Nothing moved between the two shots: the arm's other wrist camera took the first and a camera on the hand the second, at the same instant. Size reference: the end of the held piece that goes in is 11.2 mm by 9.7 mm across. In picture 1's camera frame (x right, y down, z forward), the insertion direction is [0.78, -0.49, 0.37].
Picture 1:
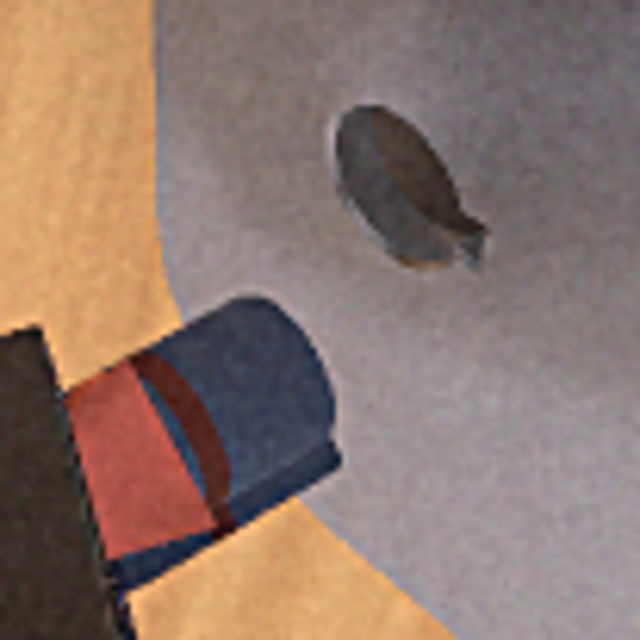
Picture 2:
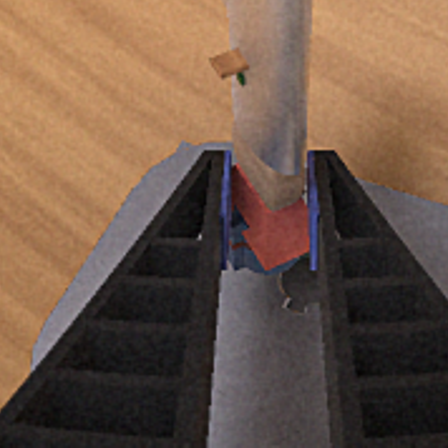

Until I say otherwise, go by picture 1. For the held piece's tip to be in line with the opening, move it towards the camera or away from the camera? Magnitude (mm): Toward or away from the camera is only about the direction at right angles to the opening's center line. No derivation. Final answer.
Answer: towards, 4.2 mm

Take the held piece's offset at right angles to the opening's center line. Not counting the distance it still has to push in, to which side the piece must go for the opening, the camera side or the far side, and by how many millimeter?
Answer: To the camera side, 4.2 mm.

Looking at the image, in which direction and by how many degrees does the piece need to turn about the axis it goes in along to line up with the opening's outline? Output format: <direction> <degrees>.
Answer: counterclockwise 37

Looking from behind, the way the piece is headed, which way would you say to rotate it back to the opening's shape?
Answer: Counterclockwise.

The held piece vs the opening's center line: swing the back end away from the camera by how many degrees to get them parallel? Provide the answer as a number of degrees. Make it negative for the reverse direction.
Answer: -3
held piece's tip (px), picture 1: [284, 368]
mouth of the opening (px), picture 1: [392, 187]
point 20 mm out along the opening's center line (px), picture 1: [130, 364]
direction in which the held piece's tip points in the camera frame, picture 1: [0.84, -0.44, 0.32]
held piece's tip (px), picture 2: [268, 249]
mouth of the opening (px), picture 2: [310, 276]
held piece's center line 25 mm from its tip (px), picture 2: [268, 165]
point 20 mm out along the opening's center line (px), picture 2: [310, 228]
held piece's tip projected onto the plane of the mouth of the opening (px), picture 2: [271, 272]
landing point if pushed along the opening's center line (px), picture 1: [408, 279]
